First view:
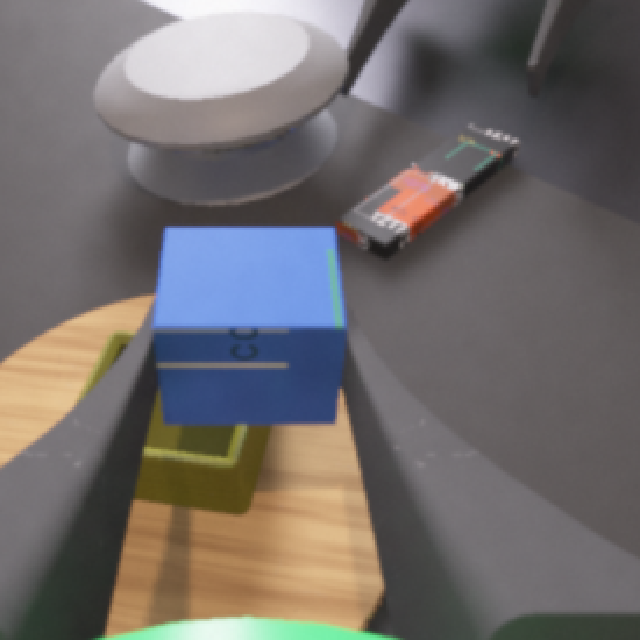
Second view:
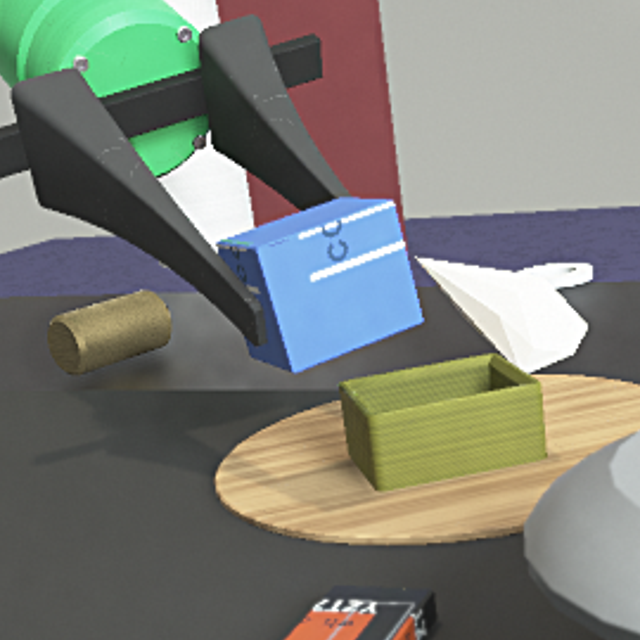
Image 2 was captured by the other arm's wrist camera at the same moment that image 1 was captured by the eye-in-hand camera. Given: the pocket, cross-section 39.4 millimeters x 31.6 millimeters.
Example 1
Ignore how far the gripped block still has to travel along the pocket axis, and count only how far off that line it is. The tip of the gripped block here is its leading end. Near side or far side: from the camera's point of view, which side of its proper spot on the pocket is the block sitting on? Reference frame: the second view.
Near side
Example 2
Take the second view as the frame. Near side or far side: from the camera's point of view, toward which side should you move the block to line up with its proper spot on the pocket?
Far side
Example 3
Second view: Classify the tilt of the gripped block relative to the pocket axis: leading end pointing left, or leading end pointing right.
Right
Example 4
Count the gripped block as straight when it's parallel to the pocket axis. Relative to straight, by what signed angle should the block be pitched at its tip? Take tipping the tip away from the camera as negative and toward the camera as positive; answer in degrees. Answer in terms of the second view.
+2°
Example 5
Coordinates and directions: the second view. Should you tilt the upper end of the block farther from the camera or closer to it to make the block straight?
farther
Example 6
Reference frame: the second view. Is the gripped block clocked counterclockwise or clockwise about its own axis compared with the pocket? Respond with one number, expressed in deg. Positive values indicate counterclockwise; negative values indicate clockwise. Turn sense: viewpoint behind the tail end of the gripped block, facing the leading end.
+14
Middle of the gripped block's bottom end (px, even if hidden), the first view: (250, 372)
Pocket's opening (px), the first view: (167, 391)
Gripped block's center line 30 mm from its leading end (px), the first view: (249, 280)
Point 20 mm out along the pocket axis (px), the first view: (151, 338)
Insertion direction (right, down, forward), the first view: [0.13, 0.77, 0.62]
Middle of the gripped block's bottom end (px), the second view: (335, 341)
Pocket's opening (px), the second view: (435, 382)
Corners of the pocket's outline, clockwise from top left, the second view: (351, 382), (487, 356), (526, 382), (377, 410)
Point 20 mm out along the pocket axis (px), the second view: (427, 308)
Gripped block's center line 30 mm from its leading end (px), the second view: (303, 229)
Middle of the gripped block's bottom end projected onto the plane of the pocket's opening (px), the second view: (343, 396)
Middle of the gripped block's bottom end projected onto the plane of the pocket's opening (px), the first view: (258, 412)
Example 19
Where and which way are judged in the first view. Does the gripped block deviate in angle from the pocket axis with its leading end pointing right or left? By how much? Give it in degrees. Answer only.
Left, 7°
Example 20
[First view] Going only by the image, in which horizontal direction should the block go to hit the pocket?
Leftward
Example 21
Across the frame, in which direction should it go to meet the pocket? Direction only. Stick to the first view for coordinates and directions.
left
